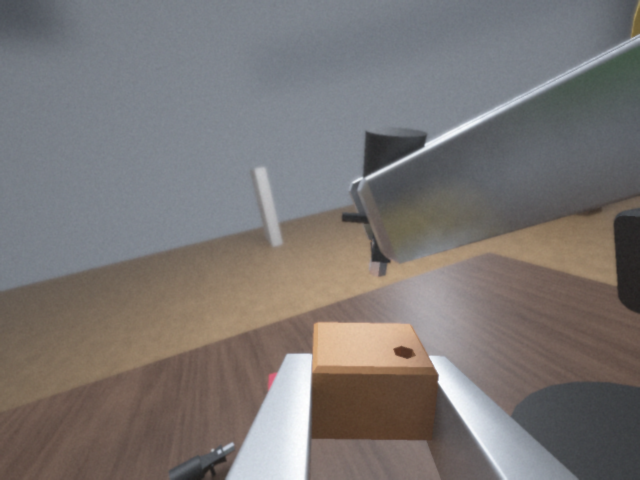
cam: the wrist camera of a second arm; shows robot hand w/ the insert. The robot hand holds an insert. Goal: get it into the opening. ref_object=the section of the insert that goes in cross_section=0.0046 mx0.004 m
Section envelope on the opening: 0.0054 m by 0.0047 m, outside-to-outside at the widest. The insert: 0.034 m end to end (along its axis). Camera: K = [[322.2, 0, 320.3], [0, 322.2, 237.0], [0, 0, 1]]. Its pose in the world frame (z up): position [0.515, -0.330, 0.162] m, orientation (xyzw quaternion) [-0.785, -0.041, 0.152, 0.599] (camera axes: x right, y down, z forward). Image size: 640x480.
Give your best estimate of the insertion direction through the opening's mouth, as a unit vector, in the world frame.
[-0.20, -0.06, -0.98]
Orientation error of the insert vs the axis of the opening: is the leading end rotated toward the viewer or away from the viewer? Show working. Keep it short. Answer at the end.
If it were straight, the insert would be seen about 71° from end-on
It's seen about 59° from end-on
Its rear end leans 71 - 59 = 12° toward the viewer, so its leading end points away from the viewer
Answer: away
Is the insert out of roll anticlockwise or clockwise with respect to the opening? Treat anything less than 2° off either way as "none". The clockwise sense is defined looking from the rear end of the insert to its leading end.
clockwise
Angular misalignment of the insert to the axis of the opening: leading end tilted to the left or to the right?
left
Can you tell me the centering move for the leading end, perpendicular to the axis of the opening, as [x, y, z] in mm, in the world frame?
[7.7, -5.4, -1.2]
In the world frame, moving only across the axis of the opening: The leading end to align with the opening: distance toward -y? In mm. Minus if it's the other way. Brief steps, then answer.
Move to the right ≈ 7.7 mm, along [0.98, 0.01, -0.20]
Move away from the viewer ≈ -5.4 mm, along [-0.02, 1.00, -0.06]
y: 7.7 × 0.01 + -5.4 × 1.0 = -5.3 mm
Answer: 5.3
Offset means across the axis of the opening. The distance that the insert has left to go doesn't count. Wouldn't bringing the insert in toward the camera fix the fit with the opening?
Yes
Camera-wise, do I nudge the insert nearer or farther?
nearer
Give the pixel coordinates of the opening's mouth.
[404, 352]
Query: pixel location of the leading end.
[377, 272]
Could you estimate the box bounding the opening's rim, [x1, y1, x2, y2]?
[393, 346, 415, 358]
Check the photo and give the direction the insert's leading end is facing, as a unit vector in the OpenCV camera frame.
[-0.03, 0.90, 0.44]
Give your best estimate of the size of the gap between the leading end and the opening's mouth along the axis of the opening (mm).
17.3
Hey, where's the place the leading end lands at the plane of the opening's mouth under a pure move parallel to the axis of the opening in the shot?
[373, 335]
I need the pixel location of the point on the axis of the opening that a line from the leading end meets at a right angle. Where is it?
[410, 283]
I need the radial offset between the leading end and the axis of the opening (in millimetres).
9.5
